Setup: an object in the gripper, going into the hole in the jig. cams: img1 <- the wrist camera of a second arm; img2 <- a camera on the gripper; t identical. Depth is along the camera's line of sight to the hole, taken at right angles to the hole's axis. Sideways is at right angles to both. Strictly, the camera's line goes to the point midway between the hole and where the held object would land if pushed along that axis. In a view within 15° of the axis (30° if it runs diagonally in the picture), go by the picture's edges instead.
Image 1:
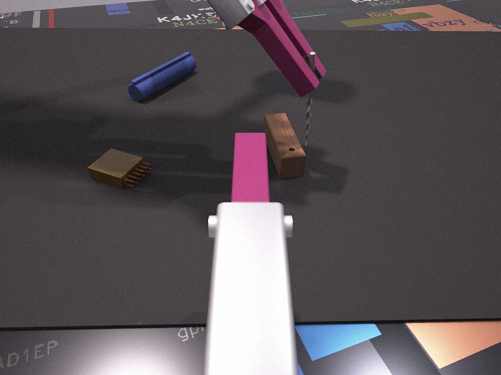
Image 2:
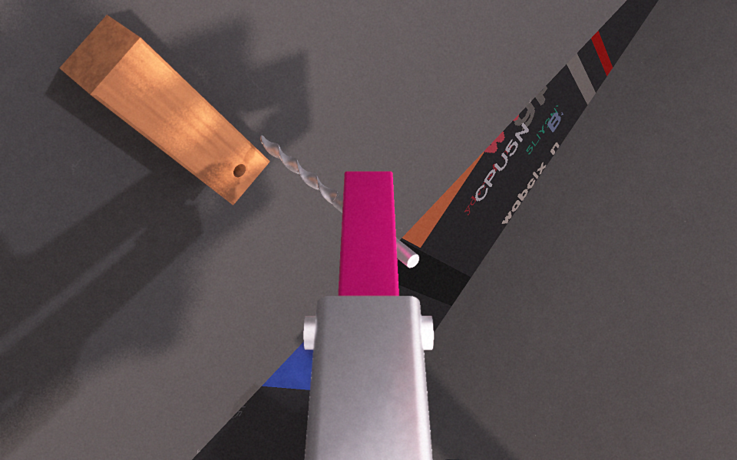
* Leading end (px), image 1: (306, 144)
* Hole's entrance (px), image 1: (291, 149)
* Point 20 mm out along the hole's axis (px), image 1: (294, 120)
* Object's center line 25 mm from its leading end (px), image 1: (308, 107)
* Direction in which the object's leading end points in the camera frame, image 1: [0.03, 0.77, 0.64]
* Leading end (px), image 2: (263, 140)
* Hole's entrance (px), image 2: (239, 170)
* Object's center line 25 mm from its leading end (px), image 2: (321, 187)
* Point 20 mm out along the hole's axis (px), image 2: (287, 207)
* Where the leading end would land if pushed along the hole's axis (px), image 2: (259, 137)
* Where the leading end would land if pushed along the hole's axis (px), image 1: (306, 146)

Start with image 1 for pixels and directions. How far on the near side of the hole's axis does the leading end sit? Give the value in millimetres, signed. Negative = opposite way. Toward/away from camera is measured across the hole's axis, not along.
-5.1

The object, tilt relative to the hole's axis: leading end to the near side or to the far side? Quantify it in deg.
0.6° to the near side

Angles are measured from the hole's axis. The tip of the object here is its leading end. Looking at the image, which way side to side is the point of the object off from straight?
Right

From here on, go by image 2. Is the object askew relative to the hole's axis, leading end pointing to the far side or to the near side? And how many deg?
1.8° to the far side
